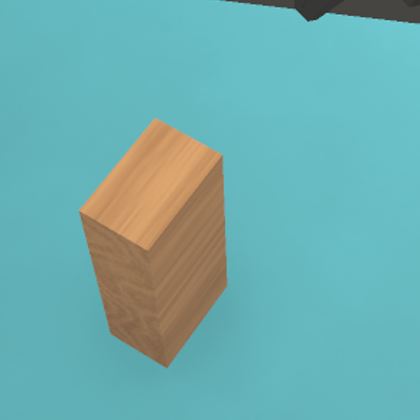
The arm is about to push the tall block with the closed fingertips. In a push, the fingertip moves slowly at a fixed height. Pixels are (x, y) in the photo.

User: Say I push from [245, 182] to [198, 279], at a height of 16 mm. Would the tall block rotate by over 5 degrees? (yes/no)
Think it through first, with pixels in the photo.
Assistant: In the photo, it goes mostly down.
The center of mass is at [161, 252]. Projected to the push's height, it's at [167, 294].
The push's line passes right of the center of mass.
Pushing down, right of the center of mass, turns it clockwise.
Answer: yes
